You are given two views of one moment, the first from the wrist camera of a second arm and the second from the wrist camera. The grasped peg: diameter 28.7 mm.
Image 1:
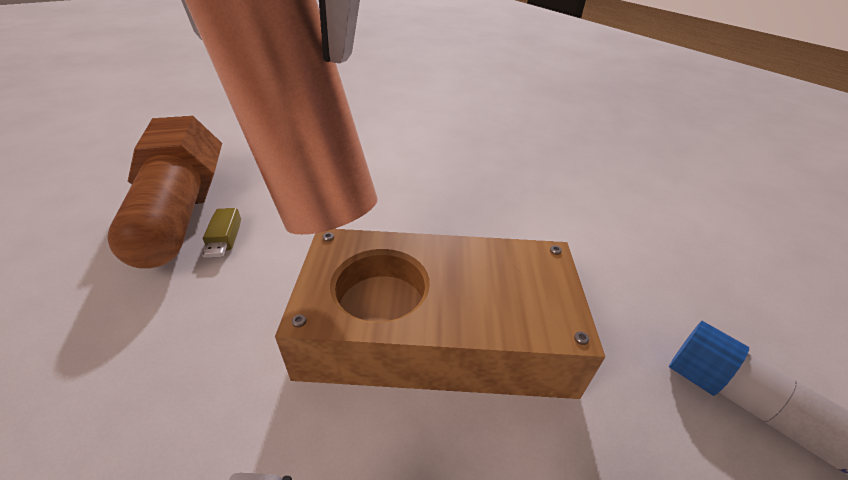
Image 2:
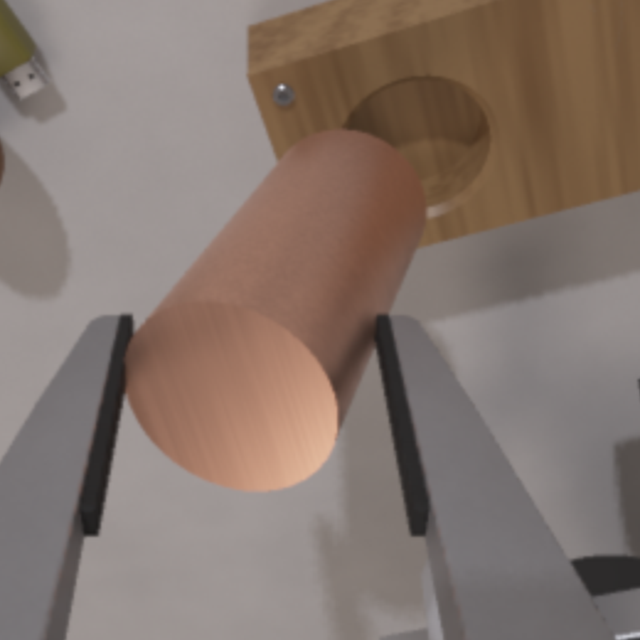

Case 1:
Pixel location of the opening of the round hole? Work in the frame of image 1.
(380, 282)

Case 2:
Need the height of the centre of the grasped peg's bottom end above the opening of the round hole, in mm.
23.0

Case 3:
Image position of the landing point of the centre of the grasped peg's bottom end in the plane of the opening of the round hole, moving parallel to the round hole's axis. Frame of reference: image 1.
(339, 265)

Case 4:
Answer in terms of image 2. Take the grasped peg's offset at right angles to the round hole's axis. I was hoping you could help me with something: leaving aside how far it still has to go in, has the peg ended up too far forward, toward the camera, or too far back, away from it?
forward

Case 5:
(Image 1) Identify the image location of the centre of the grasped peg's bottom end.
(331, 211)

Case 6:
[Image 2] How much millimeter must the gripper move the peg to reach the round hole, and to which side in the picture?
15.0 mm to the right

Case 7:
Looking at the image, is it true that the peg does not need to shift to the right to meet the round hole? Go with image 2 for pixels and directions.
No

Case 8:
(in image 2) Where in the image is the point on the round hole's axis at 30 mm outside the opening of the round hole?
(441, 237)

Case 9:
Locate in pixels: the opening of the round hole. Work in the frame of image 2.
(417, 151)

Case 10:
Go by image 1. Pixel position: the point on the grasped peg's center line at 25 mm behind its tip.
(301, 129)

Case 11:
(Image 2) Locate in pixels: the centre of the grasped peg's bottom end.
(346, 206)

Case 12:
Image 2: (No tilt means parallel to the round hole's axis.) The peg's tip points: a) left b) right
b

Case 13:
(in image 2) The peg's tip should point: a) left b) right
a

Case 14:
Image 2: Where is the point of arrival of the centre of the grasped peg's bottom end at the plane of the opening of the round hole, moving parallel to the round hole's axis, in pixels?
(337, 143)

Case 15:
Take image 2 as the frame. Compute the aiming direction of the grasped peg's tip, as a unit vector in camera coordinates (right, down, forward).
[0.33, -0.47, 0.82]

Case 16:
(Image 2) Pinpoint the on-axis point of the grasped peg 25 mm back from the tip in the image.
(306, 270)

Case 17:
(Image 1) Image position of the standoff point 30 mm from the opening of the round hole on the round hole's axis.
(376, 208)

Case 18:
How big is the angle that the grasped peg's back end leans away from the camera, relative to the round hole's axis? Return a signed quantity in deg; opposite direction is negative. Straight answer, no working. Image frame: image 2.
-12
